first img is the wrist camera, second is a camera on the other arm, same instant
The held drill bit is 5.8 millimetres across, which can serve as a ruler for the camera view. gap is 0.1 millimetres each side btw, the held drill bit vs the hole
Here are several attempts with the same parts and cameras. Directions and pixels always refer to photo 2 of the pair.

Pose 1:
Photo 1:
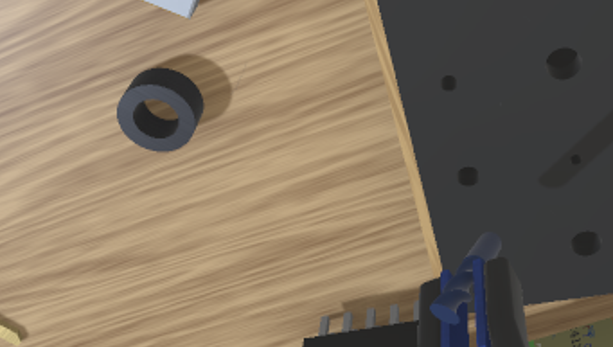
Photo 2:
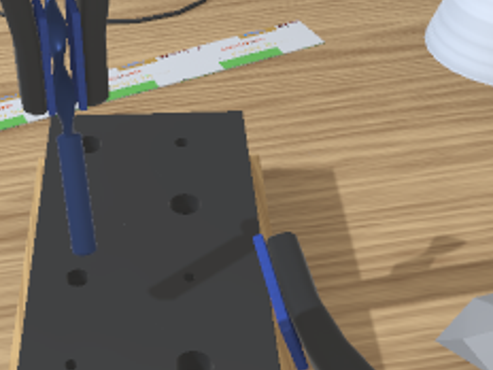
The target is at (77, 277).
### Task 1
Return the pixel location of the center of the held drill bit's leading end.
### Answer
(84, 253)
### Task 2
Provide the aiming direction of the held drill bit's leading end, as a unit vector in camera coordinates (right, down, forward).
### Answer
[0.14, 0.98, 0.14]

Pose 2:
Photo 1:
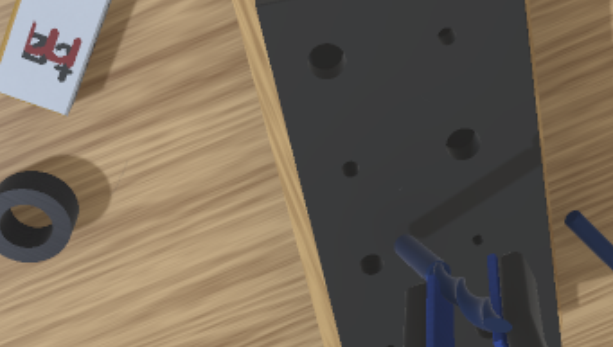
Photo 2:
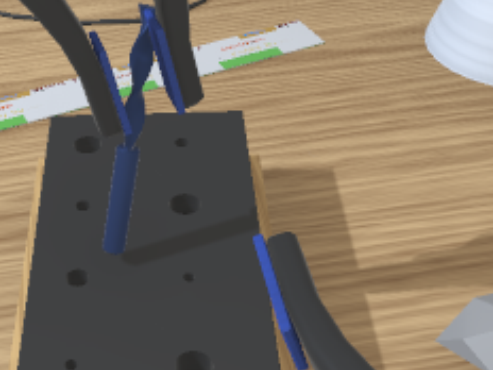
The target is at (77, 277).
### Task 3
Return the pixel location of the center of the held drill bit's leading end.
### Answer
(113, 250)
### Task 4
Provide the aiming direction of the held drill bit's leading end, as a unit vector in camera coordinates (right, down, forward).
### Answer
[-0.10, 0.92, 0.37]

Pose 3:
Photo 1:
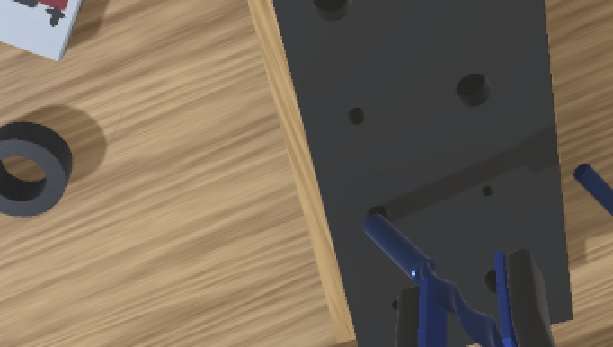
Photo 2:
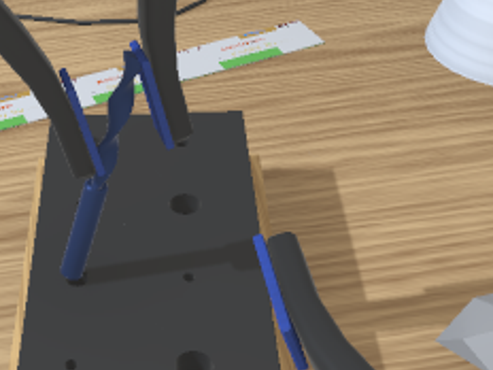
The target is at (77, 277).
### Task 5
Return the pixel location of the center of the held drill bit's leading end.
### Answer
(70, 273)
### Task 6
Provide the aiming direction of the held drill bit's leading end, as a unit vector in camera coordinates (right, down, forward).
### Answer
[-0.20, 0.81, 0.55]
